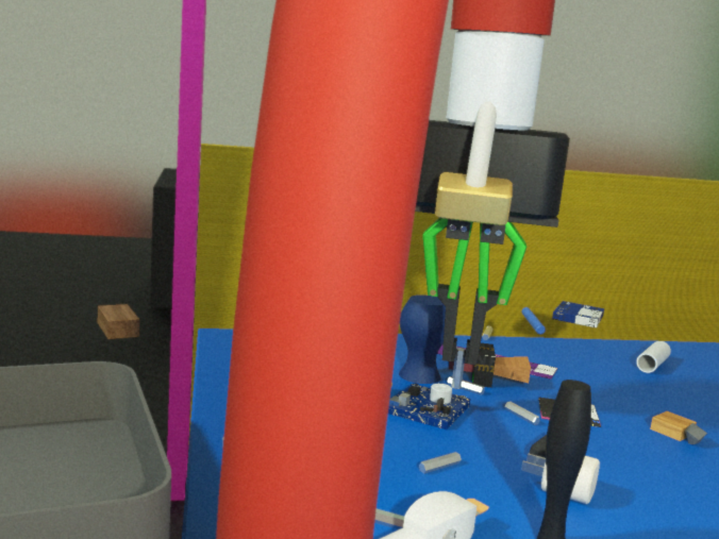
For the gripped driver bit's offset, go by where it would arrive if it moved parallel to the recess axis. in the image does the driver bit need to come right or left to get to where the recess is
left
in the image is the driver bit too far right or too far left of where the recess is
too far right
